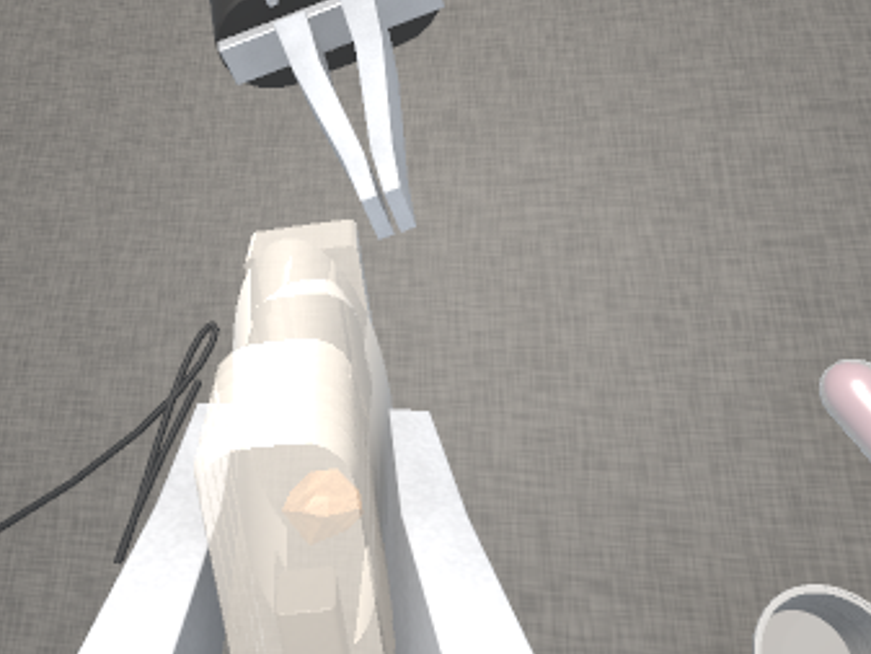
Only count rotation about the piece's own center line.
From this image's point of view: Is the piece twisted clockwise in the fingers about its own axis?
No

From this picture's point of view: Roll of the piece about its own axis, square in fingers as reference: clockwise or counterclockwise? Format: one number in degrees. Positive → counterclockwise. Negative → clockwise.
10
